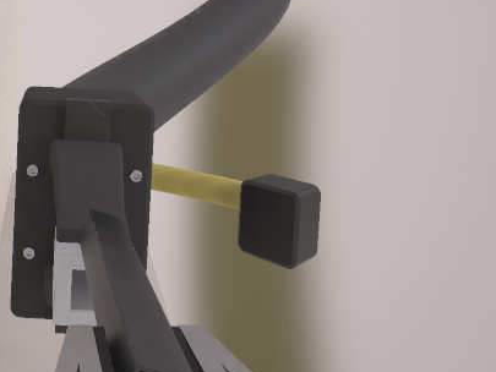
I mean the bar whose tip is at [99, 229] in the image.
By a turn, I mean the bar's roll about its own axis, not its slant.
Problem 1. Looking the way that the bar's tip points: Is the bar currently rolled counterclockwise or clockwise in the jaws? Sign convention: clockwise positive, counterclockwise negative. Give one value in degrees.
17
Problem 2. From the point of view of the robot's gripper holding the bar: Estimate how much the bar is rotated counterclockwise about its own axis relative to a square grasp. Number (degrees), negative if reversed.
-17
